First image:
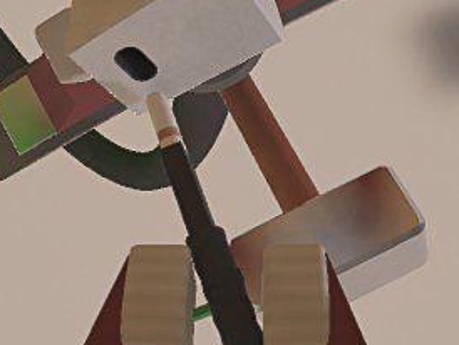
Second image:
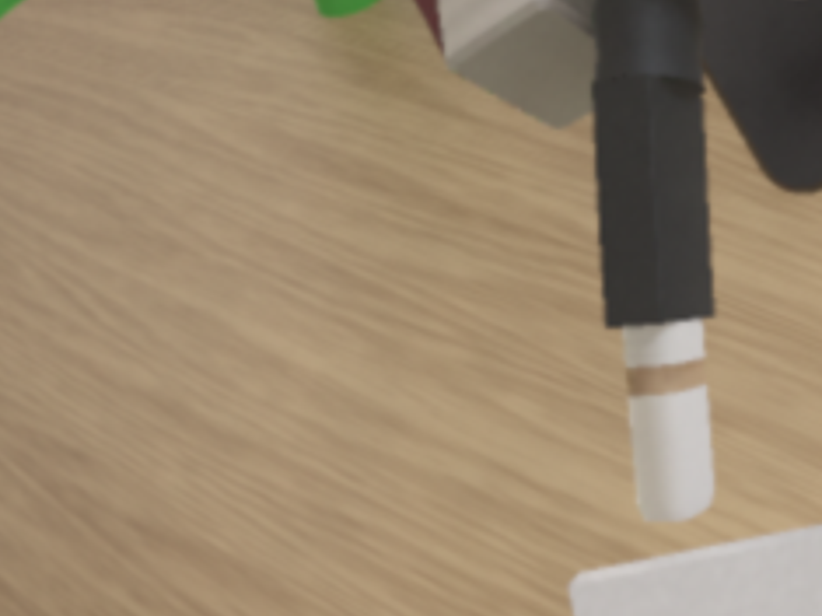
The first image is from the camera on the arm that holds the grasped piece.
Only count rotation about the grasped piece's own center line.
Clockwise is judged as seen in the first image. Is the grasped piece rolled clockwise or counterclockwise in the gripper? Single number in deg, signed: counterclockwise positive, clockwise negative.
6

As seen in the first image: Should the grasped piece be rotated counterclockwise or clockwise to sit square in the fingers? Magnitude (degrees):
Clockwise, 6°
